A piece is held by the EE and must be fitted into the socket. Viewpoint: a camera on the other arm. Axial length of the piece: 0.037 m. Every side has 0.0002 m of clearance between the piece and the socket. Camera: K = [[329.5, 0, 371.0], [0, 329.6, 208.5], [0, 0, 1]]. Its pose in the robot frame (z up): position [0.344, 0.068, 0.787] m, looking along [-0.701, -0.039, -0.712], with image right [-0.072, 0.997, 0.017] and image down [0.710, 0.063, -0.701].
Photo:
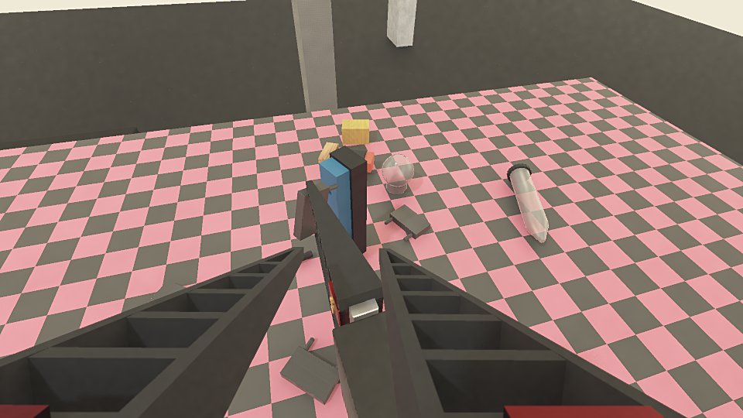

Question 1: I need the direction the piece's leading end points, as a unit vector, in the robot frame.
[-0.77, 0.58, -0.26]
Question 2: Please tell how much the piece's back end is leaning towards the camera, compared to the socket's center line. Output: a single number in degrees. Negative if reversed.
16
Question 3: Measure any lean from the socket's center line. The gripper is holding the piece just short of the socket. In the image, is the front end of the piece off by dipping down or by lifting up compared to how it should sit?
down
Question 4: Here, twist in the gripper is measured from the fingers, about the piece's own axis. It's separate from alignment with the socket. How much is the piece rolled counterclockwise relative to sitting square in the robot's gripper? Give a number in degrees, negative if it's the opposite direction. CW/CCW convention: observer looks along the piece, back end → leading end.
-1
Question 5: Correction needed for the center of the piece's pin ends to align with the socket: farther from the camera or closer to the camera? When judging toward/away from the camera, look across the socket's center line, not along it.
farther
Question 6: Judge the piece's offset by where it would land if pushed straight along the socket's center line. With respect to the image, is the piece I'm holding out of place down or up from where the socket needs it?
up
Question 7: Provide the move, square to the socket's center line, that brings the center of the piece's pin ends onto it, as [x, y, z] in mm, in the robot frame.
[-8.2, -8.5, -16.5]
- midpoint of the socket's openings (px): (331, 205)
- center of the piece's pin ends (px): (333, 201)
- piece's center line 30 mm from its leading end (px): (305, 213)
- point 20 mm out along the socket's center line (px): (312, 216)
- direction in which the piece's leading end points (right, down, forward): [0.63, -0.32, 0.70]
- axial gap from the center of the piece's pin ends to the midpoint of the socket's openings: 5 mm
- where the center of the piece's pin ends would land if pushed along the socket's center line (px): (338, 199)
